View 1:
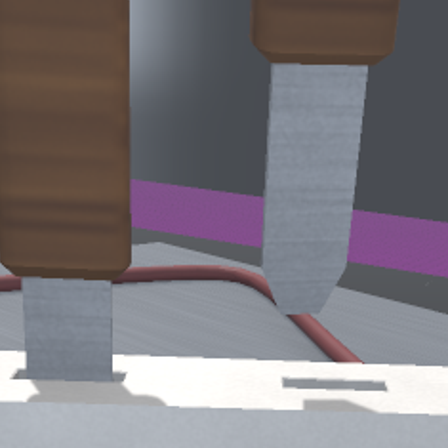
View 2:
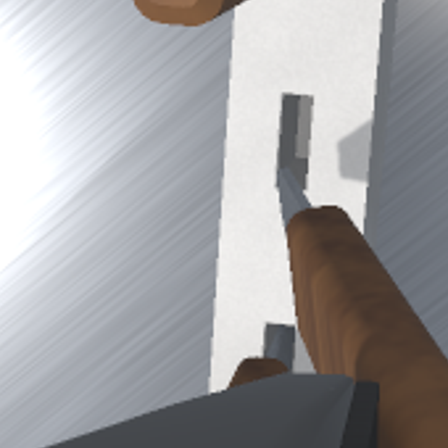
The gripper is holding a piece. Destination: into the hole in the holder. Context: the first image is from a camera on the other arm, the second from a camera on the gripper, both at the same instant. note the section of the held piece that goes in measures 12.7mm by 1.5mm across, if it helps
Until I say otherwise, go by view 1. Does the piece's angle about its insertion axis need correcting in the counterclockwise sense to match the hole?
No.
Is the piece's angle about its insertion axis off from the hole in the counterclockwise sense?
Yes.
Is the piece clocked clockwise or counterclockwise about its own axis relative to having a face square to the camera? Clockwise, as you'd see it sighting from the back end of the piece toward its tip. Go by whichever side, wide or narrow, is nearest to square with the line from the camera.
counterclockwise
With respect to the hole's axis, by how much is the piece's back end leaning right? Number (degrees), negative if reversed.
2
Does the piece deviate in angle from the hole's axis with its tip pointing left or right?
left
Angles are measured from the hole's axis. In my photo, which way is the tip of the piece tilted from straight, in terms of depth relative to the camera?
Away from the camera
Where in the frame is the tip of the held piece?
(299, 312)
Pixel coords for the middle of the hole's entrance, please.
(335, 384)
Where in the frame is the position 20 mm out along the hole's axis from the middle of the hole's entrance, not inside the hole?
(343, 257)
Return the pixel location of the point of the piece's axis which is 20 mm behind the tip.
(309, 190)
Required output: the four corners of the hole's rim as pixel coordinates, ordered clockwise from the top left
(282, 377), (384, 380), (388, 390), (283, 387)
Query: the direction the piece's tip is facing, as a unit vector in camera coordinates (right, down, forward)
[-0.10, 0.79, 0.60]
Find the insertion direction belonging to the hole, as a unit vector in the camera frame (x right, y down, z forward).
[-0.07, 0.94, 0.35]
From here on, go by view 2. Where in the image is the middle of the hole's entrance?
(294, 142)
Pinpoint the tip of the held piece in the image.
(281, 194)
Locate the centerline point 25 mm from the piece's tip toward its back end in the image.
(305, 239)
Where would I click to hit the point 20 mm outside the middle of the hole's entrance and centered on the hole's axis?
(275, 169)
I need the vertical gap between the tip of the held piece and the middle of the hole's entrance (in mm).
11
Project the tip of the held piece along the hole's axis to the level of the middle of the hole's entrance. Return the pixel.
(291, 177)
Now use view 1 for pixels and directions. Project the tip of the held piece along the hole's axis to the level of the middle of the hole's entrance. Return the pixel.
(296, 382)
